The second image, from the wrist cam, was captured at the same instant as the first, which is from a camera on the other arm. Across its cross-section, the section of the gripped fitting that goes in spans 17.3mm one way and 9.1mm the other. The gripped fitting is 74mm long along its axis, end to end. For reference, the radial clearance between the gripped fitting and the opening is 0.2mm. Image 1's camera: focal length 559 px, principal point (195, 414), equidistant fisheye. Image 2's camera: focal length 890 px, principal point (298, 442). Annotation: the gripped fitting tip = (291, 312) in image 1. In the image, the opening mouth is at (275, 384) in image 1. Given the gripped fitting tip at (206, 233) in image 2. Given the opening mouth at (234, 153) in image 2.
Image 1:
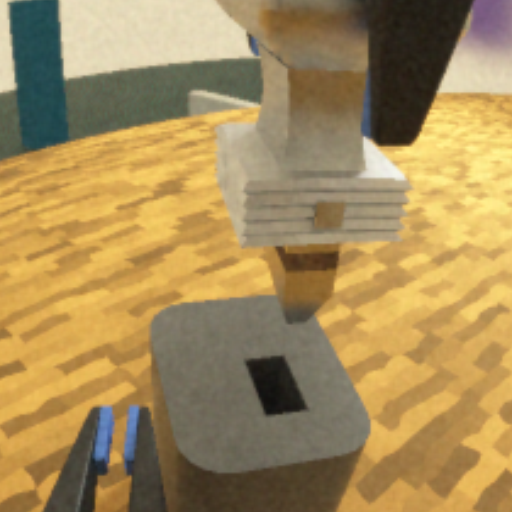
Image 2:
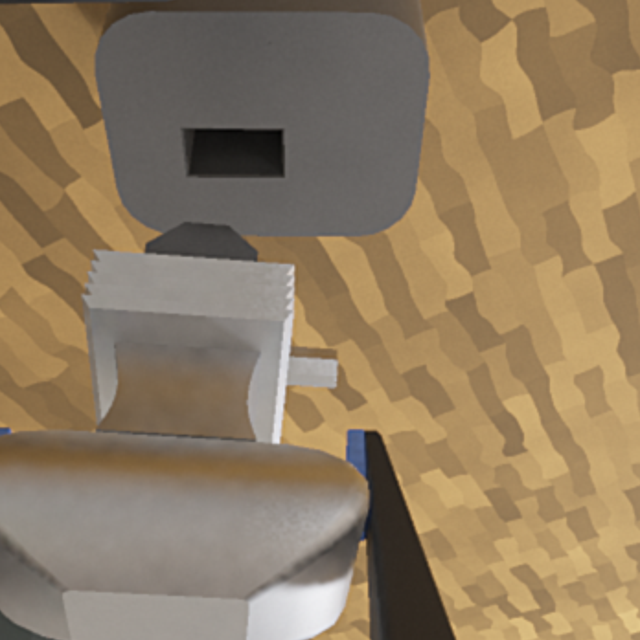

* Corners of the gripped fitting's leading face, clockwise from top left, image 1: (278, 301), (296, 300), (305, 322), (286, 324)
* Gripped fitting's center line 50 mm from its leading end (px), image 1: (312, 61)
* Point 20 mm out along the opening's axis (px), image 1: (287, 316)
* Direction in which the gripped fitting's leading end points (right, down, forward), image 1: [0.03, 0.66, 0.75]
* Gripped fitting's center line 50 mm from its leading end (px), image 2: (178, 462)
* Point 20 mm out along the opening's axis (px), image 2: (227, 222)
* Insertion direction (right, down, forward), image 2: [0.01, -0.78, 0.62]
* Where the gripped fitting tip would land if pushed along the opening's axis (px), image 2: (216, 149)
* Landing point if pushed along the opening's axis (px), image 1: (276, 394)
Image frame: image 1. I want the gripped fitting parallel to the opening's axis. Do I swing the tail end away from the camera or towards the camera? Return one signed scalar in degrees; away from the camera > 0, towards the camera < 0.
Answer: 1
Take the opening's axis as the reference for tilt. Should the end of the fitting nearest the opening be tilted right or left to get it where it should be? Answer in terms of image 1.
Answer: left
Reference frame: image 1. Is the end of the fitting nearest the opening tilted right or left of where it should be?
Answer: right
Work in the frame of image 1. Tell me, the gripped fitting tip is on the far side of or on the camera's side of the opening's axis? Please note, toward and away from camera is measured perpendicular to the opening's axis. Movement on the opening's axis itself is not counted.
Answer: Camera's side
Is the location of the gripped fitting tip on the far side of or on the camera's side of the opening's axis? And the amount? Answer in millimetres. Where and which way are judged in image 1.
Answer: Camera's side, 3.2 mm
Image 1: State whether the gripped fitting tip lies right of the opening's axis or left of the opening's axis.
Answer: Right
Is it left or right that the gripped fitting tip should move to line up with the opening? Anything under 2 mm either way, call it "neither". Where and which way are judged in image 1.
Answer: neither
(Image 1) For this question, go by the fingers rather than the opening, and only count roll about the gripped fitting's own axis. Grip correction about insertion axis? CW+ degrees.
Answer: -5°
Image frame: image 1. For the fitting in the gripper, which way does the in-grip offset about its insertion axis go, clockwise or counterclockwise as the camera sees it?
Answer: clockwise
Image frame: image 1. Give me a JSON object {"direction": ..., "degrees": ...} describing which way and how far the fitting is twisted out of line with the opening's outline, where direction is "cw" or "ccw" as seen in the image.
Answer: {"direction": "cw", "degrees": 5}
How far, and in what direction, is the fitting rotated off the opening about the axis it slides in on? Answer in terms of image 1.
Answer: 5 degrees clockwise
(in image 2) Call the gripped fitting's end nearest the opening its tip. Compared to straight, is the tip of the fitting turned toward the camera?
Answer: No
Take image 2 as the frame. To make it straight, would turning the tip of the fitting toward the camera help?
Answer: Yes
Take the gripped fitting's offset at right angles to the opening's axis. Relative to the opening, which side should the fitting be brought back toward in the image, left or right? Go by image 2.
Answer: Right
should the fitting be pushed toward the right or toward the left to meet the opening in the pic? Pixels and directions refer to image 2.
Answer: toward the right
